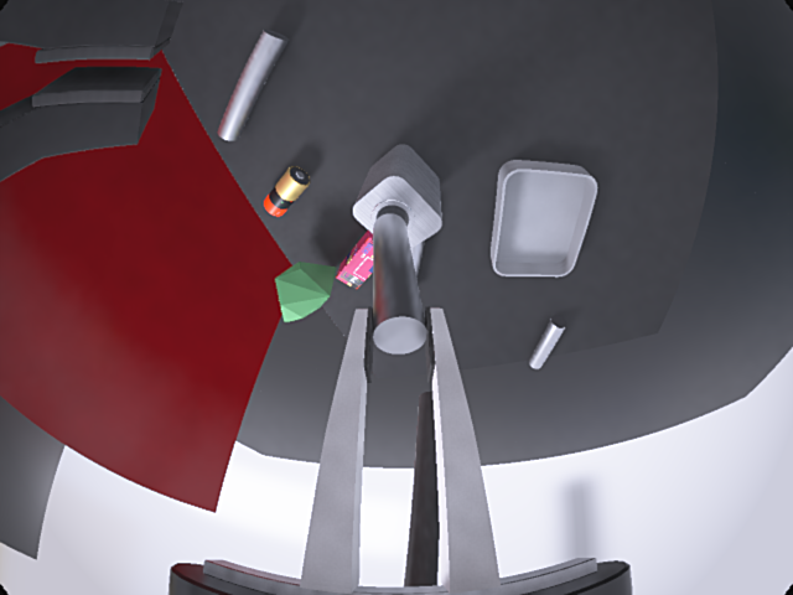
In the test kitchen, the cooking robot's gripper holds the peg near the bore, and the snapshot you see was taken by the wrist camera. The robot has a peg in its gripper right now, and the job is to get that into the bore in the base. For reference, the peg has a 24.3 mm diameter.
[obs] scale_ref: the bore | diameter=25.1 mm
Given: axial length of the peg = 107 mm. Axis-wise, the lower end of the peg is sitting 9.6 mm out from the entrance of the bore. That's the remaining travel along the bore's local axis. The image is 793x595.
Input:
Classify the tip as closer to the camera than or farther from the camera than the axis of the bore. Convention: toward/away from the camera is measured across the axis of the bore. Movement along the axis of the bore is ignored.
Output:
farther
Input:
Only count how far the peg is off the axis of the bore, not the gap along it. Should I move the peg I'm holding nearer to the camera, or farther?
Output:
I should move it nearer.
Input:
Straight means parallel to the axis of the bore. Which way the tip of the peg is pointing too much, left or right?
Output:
It points too much to the left.
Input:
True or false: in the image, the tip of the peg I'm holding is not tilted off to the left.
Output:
False
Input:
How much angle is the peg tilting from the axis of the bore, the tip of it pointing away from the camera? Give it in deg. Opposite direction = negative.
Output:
+8.8
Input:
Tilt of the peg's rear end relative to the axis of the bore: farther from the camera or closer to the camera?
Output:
closer
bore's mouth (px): x=392, y=219
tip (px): x=389, y=228
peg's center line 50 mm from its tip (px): x=393, y=265
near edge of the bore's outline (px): x=395, y=205
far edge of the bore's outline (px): x=389, y=232
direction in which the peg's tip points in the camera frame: [-0.06, -0.63, 0.77]
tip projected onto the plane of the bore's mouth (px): x=391, y=221
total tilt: 11.5 degrees
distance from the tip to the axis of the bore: 2.5 mm
